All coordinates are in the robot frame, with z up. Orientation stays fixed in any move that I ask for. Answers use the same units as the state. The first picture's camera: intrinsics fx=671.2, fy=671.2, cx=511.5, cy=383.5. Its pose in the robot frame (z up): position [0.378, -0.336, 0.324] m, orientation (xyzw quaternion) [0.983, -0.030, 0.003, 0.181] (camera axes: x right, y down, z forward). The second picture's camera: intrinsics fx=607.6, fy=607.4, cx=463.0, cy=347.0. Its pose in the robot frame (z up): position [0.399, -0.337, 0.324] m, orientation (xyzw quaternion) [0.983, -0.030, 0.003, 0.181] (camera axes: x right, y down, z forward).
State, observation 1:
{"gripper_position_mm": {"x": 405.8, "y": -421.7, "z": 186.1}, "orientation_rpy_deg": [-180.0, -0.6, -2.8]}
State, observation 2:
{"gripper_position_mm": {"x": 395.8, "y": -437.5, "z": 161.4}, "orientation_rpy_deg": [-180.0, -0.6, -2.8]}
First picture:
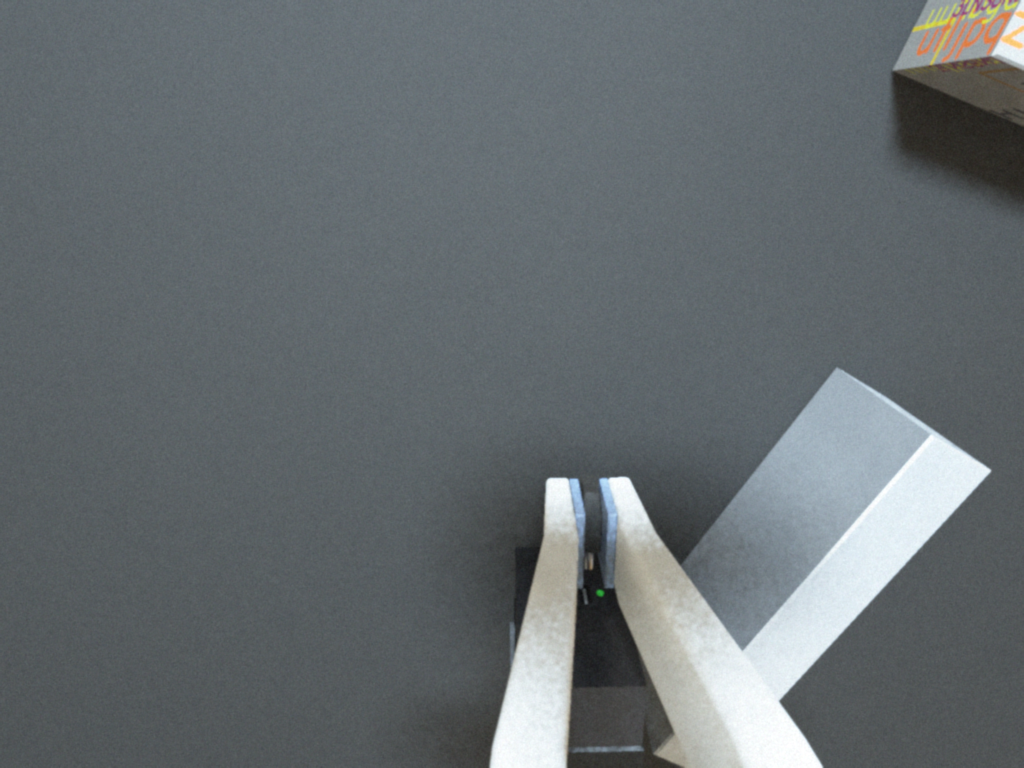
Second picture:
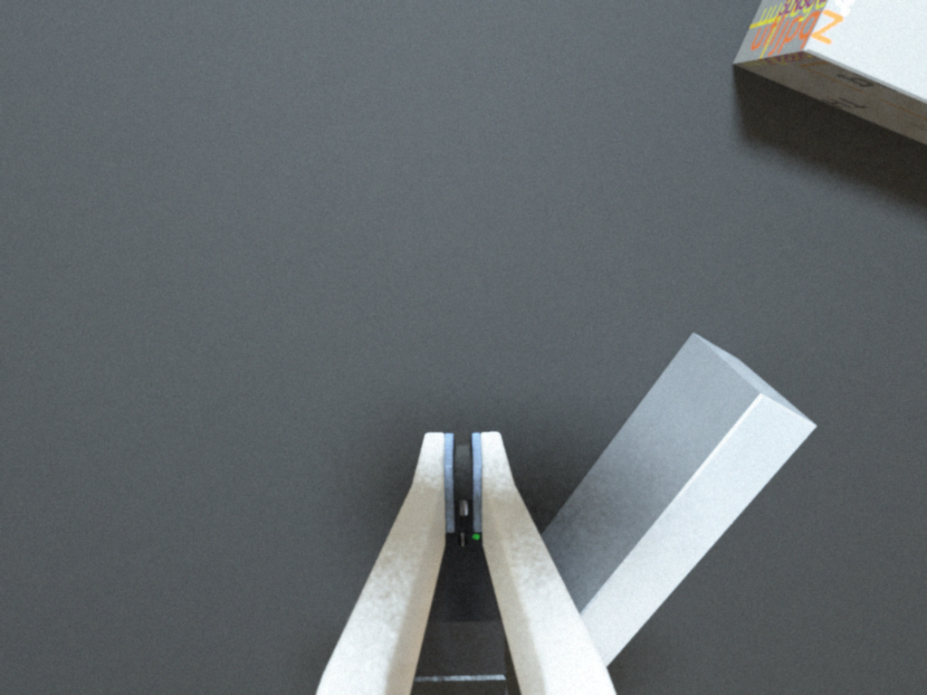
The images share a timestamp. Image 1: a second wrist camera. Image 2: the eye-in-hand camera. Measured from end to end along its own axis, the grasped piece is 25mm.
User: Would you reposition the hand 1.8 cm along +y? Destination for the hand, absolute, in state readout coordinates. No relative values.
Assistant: {"x": 395.8, "y": -419.5, "z": 161.4}

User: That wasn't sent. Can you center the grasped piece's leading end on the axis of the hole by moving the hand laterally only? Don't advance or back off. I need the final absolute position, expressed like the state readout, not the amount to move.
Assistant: {"x": 395.4, "y": -437.5, "z": 162.3}
